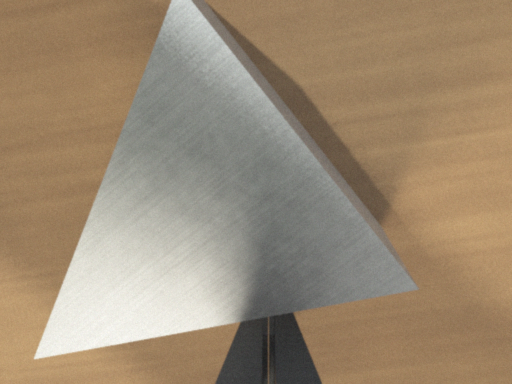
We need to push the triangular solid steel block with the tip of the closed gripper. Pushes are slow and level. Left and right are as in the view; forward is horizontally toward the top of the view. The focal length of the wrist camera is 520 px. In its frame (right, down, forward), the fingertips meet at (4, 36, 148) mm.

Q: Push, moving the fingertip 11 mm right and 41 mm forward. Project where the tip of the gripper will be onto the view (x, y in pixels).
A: (312, 179)

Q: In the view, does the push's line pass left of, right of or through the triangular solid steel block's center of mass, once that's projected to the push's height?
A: Right of it

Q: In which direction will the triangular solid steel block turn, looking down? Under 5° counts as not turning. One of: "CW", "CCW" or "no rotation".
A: CCW

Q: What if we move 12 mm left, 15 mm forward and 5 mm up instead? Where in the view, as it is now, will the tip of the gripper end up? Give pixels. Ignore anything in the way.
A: (222, 278)

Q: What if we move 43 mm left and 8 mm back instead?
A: (122, 343)
